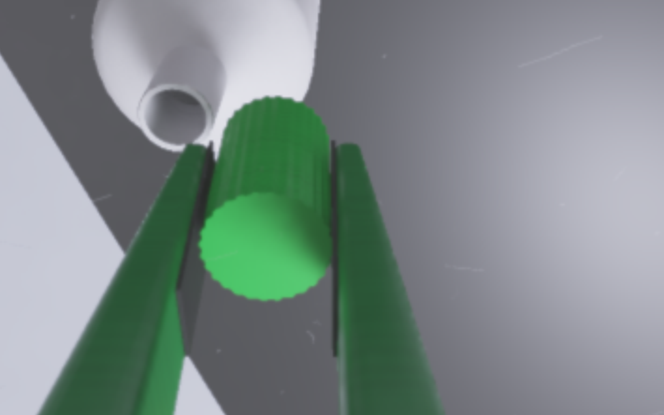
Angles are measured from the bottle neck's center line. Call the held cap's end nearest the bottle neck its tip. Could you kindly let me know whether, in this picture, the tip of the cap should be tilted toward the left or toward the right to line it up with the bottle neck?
The tip should be tilted toward the right.

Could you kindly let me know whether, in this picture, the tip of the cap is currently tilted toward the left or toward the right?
The tip is tilted toward the left.

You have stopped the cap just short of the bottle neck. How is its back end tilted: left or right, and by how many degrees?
Right, 2°

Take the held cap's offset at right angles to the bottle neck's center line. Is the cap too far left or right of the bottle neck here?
right

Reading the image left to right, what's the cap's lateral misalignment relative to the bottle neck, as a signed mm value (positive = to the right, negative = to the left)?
+18 mm
